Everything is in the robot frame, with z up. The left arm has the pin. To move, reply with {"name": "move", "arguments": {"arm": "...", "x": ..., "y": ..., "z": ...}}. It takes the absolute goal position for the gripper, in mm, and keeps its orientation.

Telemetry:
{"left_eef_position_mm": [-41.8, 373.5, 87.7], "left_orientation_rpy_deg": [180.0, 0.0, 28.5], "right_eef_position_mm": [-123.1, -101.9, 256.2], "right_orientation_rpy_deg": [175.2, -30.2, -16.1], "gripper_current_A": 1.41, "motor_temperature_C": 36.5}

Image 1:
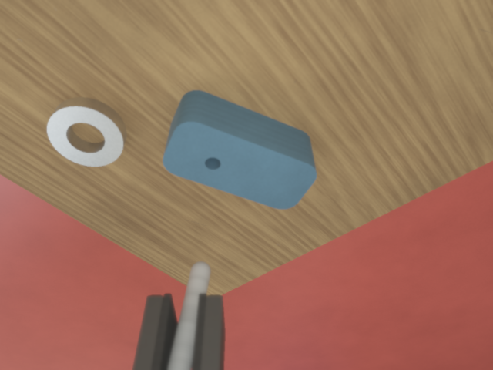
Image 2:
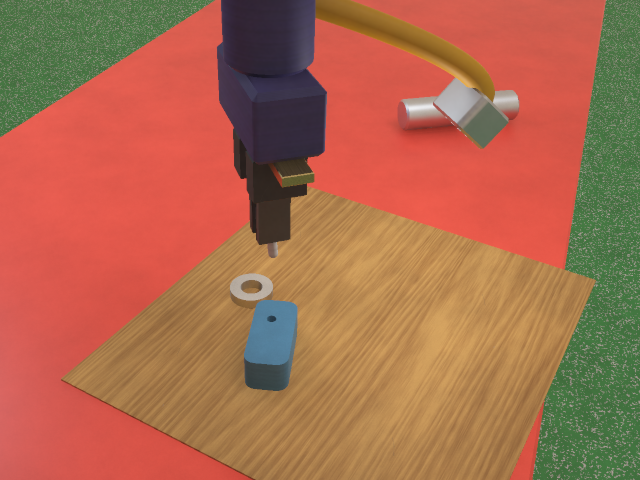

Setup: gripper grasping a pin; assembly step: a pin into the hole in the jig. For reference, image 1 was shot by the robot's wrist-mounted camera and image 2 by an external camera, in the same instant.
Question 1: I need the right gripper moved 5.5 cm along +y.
{"name": "move", "arguments": {"arm": "right", "x": -123.1, "y": -46.9, "z": 256.2}}
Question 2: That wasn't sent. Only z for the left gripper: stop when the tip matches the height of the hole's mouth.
{"name": "move", "arguments": {"arm": "left", "x": -41.8, "y": 373.5, "z": 38.2}}
